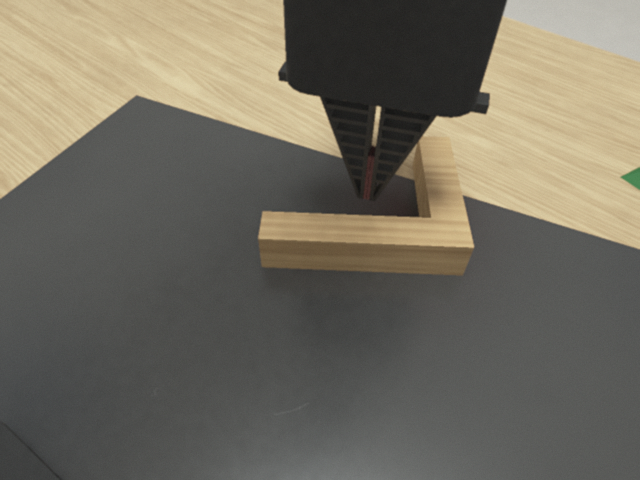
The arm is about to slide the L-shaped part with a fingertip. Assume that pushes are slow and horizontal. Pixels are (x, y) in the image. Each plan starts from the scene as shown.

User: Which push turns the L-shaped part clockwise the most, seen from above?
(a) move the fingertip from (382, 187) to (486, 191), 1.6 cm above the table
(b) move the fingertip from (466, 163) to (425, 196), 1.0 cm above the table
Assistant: (a)

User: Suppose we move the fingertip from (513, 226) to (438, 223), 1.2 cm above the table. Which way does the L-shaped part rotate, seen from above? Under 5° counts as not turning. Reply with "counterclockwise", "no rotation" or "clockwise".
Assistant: no rotation

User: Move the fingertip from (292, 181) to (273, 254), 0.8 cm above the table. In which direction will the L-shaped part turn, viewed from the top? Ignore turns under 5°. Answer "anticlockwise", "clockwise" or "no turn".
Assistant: anticlockwise
